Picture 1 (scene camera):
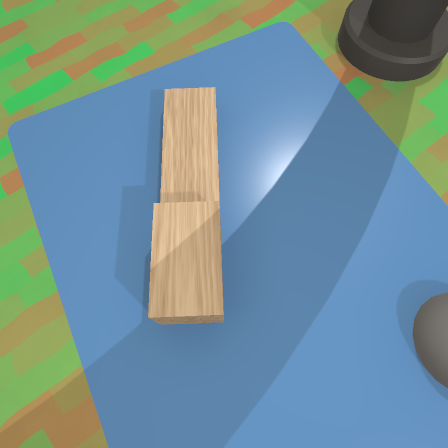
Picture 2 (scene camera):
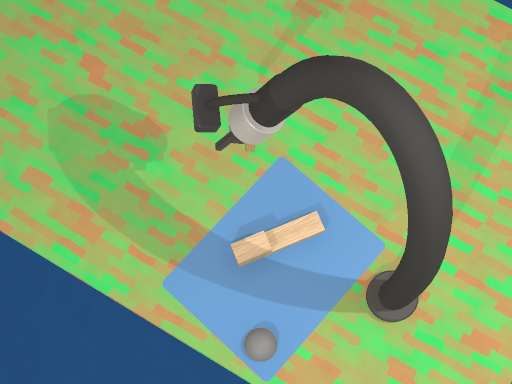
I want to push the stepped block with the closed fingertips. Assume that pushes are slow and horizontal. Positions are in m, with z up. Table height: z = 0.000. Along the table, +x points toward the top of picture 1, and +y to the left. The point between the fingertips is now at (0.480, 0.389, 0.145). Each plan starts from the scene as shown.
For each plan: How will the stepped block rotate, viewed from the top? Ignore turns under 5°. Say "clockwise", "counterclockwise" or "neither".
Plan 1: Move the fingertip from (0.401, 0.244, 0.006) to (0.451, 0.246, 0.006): neither
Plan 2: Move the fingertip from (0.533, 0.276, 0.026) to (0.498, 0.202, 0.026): neither
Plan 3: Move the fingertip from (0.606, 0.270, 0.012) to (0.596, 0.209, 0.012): clockwise
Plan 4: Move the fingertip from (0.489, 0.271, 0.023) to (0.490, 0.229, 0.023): counterclockwise
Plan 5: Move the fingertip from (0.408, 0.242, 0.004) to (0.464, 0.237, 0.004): neither
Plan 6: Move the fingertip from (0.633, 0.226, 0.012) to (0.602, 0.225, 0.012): neither
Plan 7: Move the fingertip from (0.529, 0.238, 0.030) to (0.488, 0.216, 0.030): neither
